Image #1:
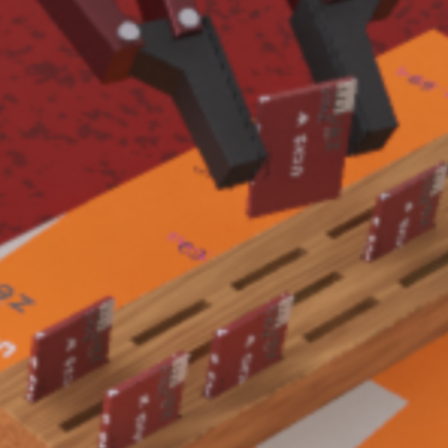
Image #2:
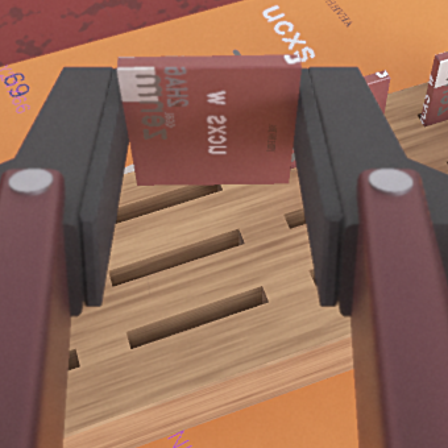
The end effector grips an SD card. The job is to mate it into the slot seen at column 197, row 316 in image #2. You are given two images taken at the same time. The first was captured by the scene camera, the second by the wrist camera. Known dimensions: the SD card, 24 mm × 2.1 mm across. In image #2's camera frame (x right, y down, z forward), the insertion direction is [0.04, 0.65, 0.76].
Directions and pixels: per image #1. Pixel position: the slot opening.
[269, 268]
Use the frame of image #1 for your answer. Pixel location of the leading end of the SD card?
[292, 207]
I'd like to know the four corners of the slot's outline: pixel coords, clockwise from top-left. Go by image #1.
[228, 284], [299, 246], [309, 252], [238, 291]
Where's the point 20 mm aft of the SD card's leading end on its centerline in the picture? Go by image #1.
[301, 134]
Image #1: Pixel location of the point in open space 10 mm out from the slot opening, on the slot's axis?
[275, 236]
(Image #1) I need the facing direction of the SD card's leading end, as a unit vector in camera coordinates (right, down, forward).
[0.03, 0.73, 0.69]
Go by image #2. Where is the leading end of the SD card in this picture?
[212, 179]
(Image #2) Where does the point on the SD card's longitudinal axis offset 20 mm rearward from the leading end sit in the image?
[210, 111]
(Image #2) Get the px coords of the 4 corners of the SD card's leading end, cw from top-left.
[137, 174], [288, 172], [288, 184], [137, 186]
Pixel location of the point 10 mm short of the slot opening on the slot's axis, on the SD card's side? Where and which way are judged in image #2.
[194, 290]
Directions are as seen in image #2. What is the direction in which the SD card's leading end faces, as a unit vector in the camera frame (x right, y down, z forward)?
[0.02, 0.59, 0.80]
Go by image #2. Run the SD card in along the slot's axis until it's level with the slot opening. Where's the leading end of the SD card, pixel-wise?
[218, 262]
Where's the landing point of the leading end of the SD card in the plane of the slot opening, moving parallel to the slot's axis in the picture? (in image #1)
[275, 296]
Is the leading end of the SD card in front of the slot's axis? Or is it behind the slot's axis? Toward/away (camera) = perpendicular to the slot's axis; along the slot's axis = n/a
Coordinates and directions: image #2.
Behind
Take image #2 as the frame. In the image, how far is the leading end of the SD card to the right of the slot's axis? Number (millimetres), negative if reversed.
4.6
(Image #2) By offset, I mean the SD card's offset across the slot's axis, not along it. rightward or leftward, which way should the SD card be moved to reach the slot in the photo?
leftward
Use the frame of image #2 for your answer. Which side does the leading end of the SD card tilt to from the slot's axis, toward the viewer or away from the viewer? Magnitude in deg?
Away, 4.4°
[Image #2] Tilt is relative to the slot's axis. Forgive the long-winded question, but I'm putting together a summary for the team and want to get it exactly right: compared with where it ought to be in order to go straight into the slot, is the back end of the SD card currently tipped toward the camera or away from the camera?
Toward
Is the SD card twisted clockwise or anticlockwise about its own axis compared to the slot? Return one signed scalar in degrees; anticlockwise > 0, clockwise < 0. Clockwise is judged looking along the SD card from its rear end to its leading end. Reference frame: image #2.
-18.7
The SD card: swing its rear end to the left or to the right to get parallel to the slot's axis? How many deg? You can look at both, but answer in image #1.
Right, 3.5°
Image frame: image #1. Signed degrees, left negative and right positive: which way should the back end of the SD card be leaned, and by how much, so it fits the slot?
+3.5°
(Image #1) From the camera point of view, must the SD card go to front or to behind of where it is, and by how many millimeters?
To behind, 10.7 mm
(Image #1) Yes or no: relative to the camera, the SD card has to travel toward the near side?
No
